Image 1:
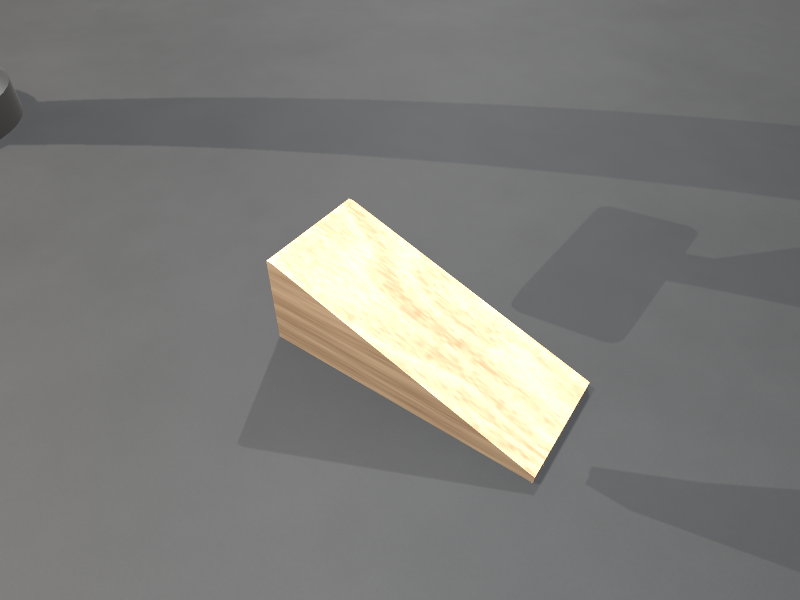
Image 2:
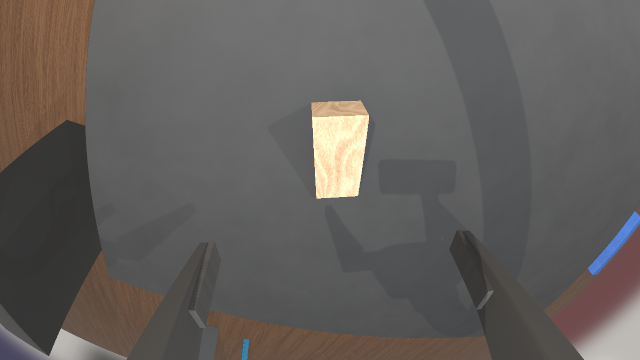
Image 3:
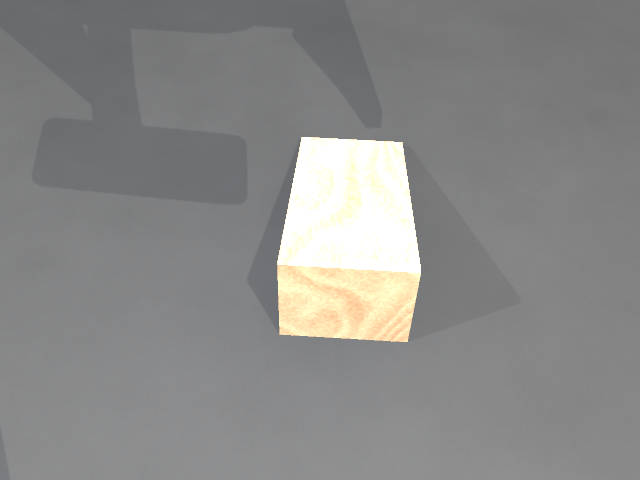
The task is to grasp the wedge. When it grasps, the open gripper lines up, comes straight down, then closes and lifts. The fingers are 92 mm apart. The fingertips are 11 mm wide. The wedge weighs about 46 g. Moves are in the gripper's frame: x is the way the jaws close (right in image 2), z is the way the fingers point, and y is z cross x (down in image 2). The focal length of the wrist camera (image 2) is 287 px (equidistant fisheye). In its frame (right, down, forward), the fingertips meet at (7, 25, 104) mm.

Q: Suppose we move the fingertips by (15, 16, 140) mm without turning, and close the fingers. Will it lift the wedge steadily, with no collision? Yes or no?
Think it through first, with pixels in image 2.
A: Open fingertips: (282, 133) and (394, 131)
Their height above the table: 15 mm
Way in: clear.
The fingers overlap it by 15 mm from their tips.
Width at the pads: 40 mm
Once gripped, the pads press on it head-on.
Weight: about 46 g
Center of mass: (338, 145), 14 mm horizontally from the middle of where it's gripped
The pads can hold that.
Answer: Yes
